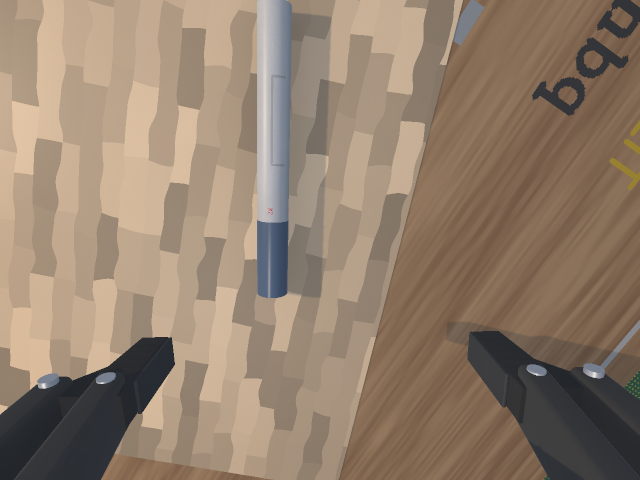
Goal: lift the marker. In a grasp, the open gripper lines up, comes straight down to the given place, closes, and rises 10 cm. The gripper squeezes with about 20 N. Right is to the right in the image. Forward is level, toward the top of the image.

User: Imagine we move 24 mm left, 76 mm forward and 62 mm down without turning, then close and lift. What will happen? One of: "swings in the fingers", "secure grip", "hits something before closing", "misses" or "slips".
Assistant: misses

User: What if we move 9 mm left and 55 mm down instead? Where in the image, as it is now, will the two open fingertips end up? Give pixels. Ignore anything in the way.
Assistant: [199, 292] and [405, 288]

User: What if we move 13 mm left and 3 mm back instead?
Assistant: [136, 359] and [428, 354]
